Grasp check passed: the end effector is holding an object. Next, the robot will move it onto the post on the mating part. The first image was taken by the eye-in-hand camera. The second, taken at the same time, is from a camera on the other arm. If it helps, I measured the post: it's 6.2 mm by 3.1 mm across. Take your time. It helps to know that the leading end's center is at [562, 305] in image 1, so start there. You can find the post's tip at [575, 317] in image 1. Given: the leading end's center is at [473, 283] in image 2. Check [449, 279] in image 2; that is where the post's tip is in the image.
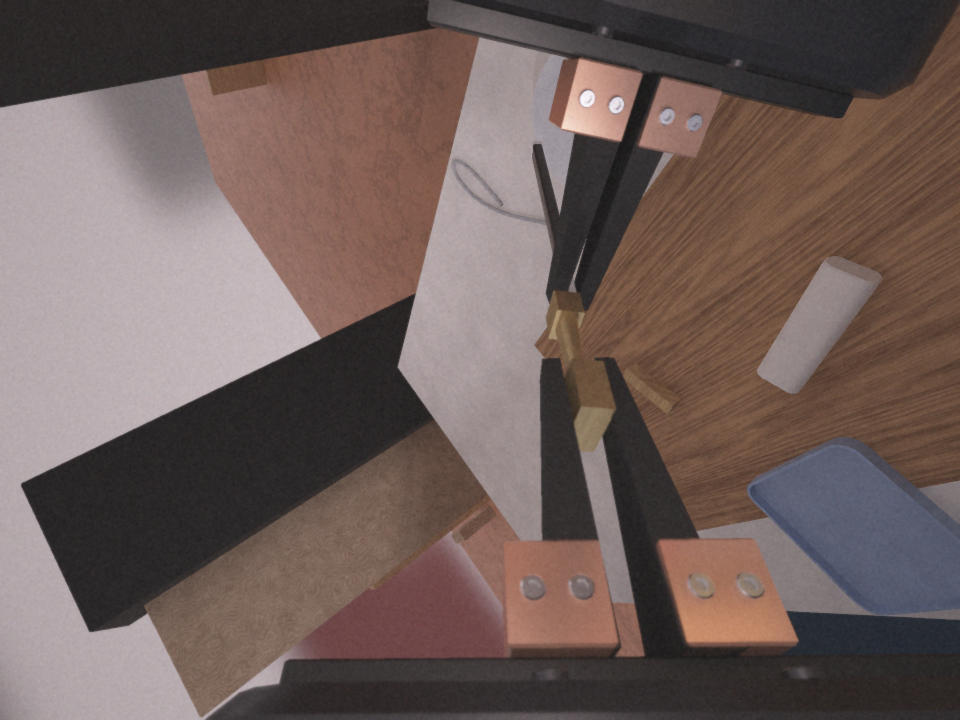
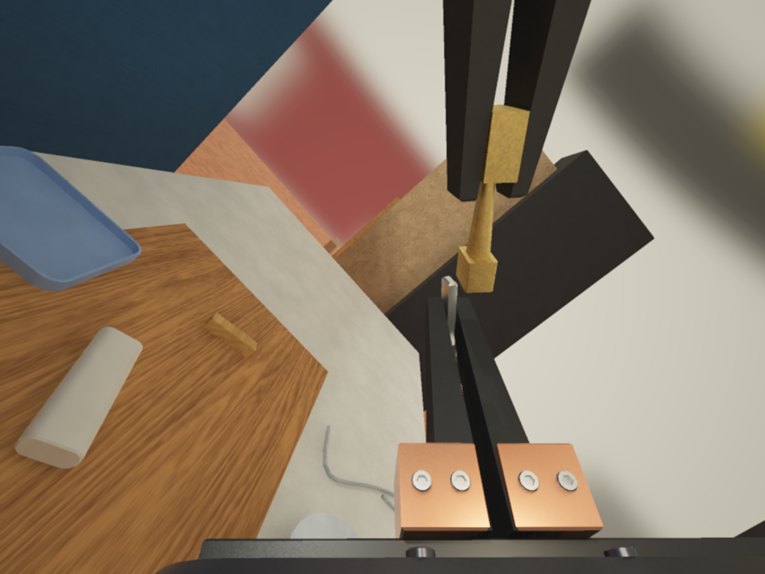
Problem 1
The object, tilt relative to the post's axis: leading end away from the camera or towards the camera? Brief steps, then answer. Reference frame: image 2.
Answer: If it were straight, the object would be seen about 64° from end-on
It's seen about 61° from end-on
Its rear end leans 64 - 61 = 3° towards the camera, so its leading end points away from the camera
Final answer: away
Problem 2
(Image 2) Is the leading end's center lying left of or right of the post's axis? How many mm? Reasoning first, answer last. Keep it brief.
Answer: Leading end at [473, 283], post at [449, 279]
Gap along the axis ≈ 0.7 mm
Pushed straight on, it lands at [473, 285]
Its miss has a component of 24.2 px right
Scale that way ≈ 3.2 px/mm
Offset = 24.2 / 3.2 = 7.6 mm
Final answer: right, 7.6 mm
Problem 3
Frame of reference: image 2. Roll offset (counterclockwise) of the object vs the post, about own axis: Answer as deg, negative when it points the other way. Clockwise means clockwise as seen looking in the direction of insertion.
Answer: -8
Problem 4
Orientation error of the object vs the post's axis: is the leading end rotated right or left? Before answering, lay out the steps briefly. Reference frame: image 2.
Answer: Leading end at [473, 283]
30 mm back along its center line: [486, 187]
If it were straight, that would be at [480, 185]
The difference has a component of 6.6 px right
At about 3.78 px/mm, that's 6.6 / 3.78 = 1.7 mm
Its rear end leans asin(1.7 / 30) = 3° that way, so its leading end points left
Final answer: left
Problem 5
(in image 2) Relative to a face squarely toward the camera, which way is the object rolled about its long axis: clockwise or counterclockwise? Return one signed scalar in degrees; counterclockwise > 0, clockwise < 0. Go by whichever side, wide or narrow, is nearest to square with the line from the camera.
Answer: 20
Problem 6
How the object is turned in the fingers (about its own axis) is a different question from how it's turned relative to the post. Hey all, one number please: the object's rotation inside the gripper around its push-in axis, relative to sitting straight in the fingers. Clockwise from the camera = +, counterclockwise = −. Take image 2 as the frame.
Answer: 8°
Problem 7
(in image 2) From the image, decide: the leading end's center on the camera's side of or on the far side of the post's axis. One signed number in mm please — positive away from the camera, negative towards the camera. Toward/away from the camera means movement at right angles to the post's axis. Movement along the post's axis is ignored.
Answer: -3.6
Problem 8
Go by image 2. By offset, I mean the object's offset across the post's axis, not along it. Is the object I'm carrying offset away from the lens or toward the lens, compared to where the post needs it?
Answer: It's offset toward the lens.
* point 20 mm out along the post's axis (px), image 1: [586, 363]
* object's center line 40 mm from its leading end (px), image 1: [581, 401]
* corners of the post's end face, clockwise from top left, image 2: [443, 276], [449, 275], [456, 282], [449, 283]
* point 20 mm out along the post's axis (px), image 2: [451, 219]
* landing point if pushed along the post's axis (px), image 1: [561, 304]
